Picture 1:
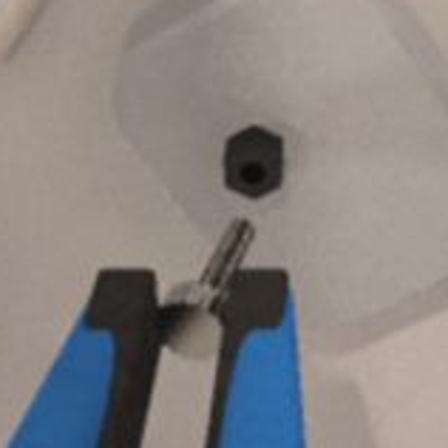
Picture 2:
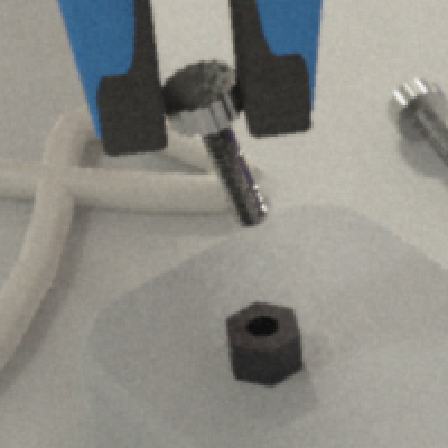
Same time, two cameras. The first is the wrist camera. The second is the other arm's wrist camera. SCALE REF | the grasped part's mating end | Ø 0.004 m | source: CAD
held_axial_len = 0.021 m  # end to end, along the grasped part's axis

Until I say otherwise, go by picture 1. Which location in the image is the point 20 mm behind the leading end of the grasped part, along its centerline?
(192, 325)

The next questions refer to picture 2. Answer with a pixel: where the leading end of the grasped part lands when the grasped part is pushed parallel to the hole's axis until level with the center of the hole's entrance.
(261, 316)

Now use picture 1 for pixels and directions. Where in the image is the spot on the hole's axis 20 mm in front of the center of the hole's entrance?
(240, 257)

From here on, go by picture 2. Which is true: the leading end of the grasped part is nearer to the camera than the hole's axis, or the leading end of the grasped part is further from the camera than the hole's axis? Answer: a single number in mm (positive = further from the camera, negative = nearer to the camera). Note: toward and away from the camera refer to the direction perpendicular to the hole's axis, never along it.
+2.0

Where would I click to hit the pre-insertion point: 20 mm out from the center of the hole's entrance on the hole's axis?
(251, 202)

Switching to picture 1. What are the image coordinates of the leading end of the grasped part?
(243, 227)

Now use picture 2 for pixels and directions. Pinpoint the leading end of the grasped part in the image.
(252, 218)

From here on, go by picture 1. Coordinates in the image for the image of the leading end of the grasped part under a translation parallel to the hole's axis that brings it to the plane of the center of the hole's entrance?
(252, 162)

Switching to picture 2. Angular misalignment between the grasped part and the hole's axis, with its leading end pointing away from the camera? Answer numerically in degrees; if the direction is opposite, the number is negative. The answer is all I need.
+1

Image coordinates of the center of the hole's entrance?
(262, 326)

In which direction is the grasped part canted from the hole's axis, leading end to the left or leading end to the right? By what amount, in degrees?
Right, 14°

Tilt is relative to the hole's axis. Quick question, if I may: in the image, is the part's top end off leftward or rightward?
It is off 14° leftward.

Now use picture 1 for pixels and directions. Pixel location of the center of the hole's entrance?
(252, 173)

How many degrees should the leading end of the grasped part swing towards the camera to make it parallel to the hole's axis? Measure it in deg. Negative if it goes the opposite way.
-2
